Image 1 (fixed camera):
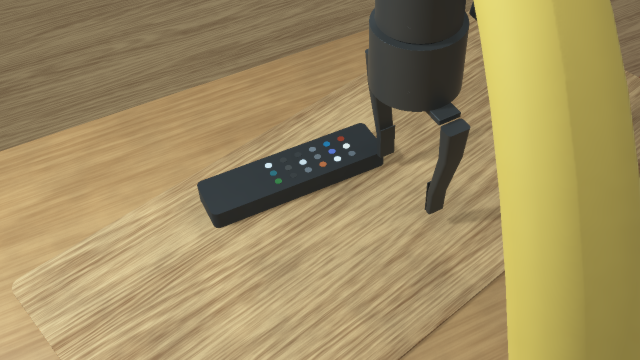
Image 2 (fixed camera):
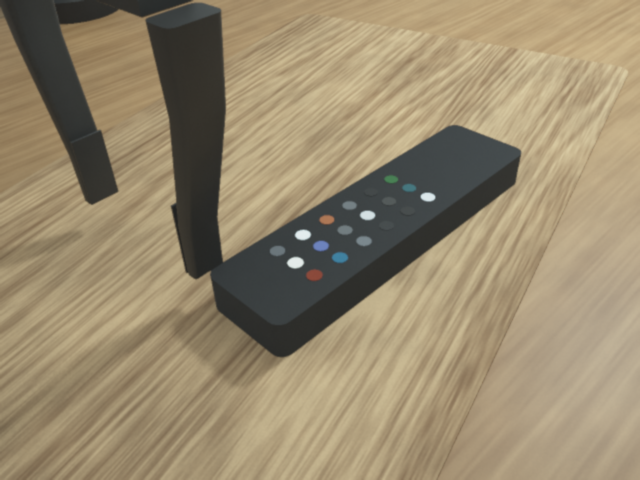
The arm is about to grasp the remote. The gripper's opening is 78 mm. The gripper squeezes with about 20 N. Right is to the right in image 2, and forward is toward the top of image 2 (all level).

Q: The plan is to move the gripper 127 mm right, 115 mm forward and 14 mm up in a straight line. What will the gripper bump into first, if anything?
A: Nothing
